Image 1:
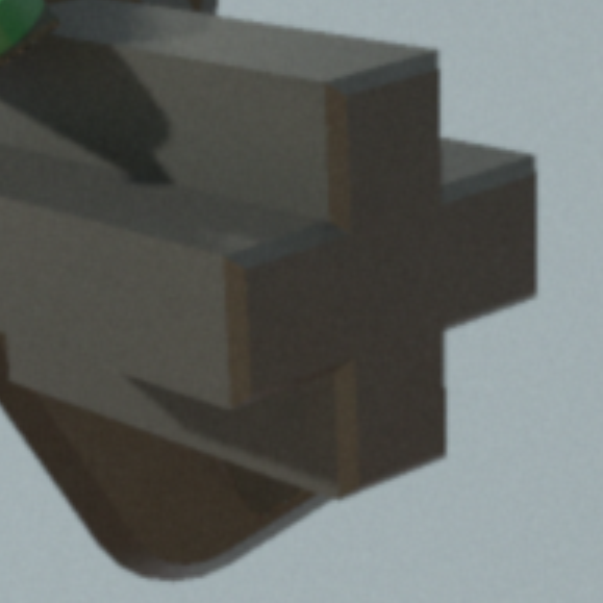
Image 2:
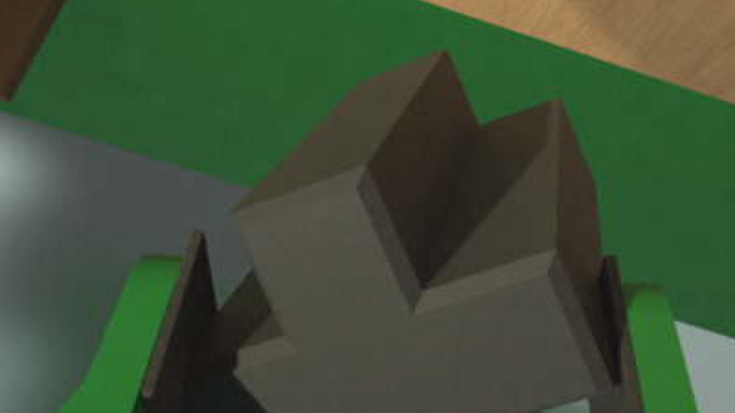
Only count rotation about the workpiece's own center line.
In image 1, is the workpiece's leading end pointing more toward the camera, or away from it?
toward
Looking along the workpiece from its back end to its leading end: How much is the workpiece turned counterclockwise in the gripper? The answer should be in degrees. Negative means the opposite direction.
27
